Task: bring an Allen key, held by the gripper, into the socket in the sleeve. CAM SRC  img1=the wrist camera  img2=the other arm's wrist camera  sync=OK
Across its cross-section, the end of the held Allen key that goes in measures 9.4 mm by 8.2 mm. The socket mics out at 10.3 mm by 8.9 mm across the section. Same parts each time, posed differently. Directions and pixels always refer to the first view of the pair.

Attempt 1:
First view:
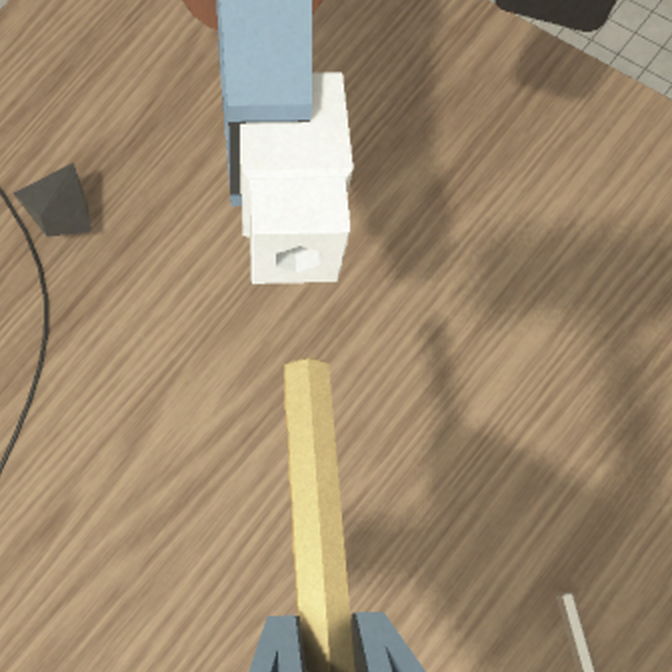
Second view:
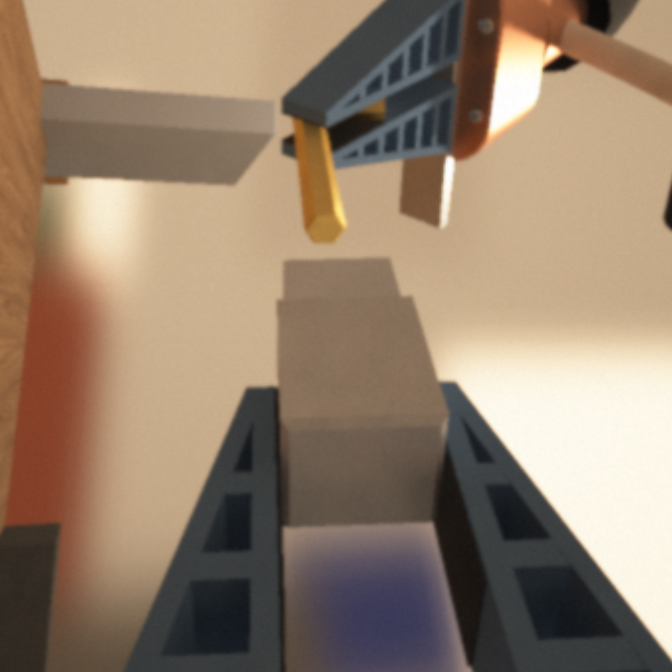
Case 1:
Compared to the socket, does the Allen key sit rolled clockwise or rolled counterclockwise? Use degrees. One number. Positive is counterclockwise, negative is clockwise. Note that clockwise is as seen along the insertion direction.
0
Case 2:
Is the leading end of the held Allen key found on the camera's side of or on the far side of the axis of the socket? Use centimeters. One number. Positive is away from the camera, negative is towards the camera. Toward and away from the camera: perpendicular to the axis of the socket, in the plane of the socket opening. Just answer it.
0.00
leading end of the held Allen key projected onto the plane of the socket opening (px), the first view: (298, 259)
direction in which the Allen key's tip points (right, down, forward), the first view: [-0.04, -0.91, 0.40]

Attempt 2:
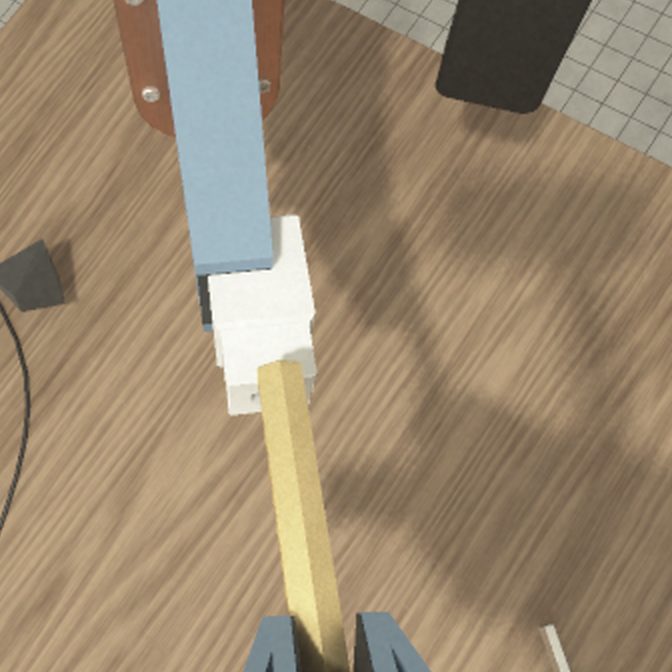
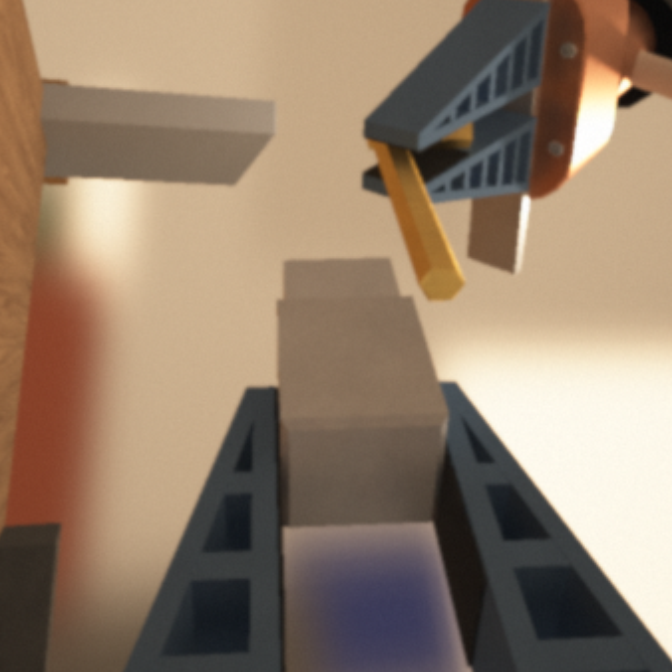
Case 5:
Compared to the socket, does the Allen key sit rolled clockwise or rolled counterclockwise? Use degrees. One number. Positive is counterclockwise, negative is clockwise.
0
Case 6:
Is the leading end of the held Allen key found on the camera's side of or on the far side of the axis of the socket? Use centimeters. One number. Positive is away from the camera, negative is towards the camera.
-2.11
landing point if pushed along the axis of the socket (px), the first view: (276, 358)
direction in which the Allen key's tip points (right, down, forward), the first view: [-0.12, -0.91, 0.40]

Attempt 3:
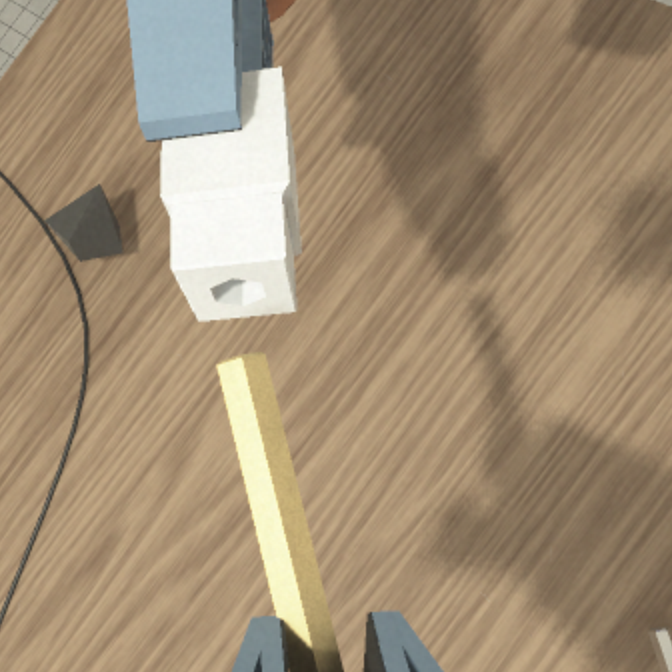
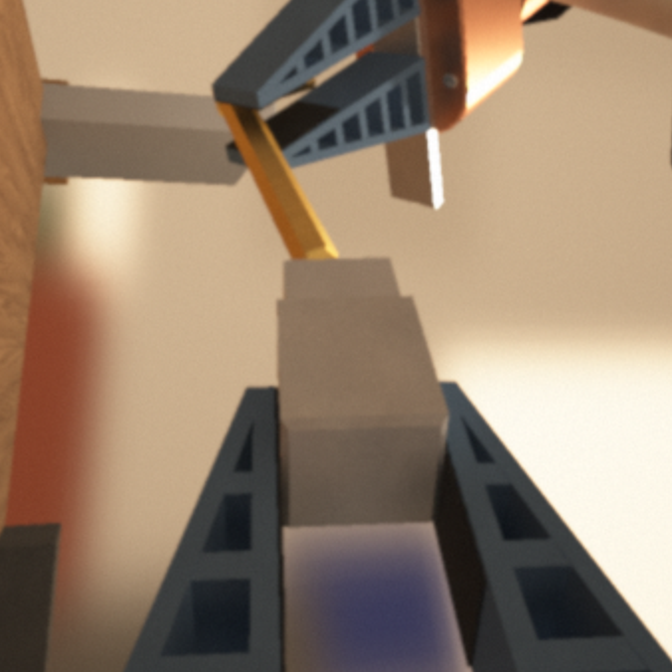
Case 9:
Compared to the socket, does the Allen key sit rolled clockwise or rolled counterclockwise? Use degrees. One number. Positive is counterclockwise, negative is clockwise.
-9
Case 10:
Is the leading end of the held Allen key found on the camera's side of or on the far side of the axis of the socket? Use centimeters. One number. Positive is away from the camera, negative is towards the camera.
0.24
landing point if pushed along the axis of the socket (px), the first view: (238, 299)
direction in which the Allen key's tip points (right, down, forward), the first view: [-0.24, -0.96, 0.13]

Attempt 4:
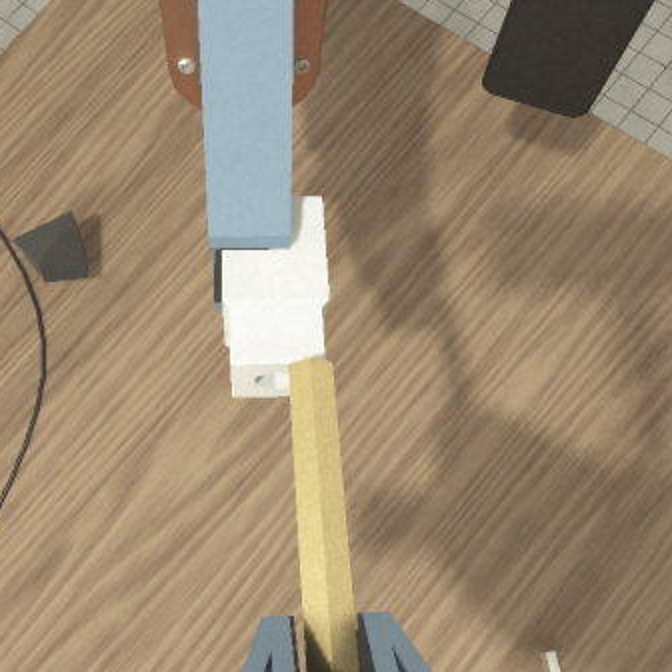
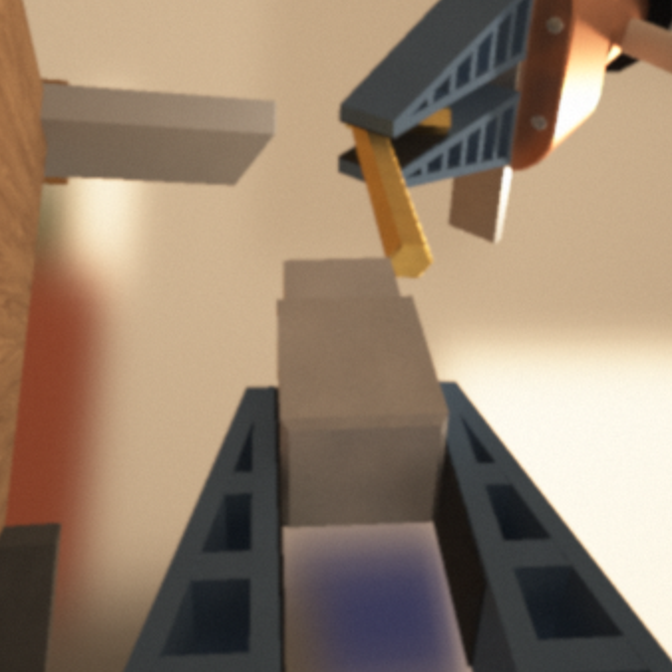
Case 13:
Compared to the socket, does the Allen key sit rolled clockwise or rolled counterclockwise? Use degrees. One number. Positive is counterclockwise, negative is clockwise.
6
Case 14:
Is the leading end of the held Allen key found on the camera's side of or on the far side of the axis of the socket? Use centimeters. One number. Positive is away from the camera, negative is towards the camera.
-1.41
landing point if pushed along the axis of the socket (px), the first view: (309, 353)
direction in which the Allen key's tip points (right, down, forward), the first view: [-0.04, -0.91, 0.40]
